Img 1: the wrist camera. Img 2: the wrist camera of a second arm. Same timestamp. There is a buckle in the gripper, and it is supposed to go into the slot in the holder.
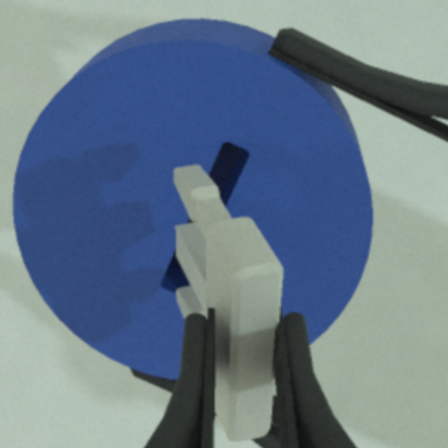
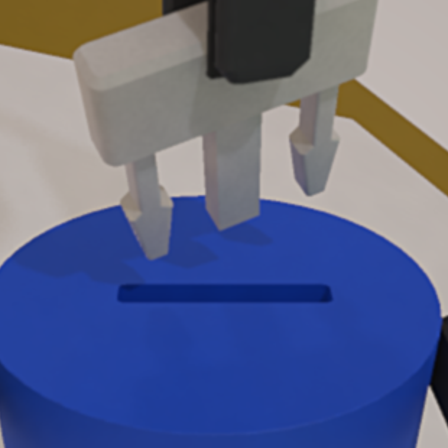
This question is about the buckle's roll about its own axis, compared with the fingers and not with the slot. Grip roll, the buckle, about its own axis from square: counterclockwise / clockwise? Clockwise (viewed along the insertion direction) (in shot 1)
clockwise

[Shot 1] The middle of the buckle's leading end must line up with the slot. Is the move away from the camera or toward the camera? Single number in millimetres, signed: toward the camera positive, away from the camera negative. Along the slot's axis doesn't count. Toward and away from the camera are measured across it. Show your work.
Shot 1: leading end at (187, 237), slot at (203, 222)
Shot 2: leading end at (232, 213), slot at (224, 293)
Let g be the gap along the axis, d the offset away from shot 1's camera, and s the offset to the right in shot 1
s ≈ -2.2 mm
In shot 1 it looks 3.3 mm out along the axis: 0.37 g + 0.93 d + 0.02 s = 3.3
In shot 2 it looks 12.0 mm out along the axis: 0.86 g - 0.11 d - 0.5 s = 12.0
Solving: g = 12.5 mm, d = -1.4 mm
So: -1.4

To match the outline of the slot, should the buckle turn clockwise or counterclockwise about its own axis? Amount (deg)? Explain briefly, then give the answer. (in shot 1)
Across its leading end, its midline runs from (175, 239) to (200, 234)
Matched to the slot, that would run from (176, 234) to (199, 239)
So it's rolled about 24° counterclockwise
So: 24° clockwise

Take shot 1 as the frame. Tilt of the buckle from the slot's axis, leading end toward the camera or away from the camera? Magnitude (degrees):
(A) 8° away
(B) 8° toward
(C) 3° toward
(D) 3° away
B

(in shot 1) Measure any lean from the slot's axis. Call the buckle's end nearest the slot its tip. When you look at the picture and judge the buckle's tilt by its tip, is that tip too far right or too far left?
The tip is too far left.

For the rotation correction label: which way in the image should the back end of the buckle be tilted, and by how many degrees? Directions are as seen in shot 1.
Left, 25°
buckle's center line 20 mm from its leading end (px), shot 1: (222, 302)
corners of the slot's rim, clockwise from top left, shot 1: (224, 139), (251, 151), (184, 297), (158, 286)
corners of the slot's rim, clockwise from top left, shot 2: (118, 284), (329, 284), (334, 302), (116, 302)
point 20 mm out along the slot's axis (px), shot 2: (227, 173)
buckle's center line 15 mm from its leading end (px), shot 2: (231, 143)
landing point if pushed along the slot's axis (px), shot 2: (230, 285)
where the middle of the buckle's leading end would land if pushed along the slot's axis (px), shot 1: (193, 212)

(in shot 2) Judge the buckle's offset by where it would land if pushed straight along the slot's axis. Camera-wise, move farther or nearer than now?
Nearer

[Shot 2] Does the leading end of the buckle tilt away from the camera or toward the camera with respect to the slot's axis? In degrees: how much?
26° away

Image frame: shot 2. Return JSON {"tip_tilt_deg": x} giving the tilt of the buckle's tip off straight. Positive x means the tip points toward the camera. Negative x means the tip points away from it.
{"tip_tilt_deg": -26}
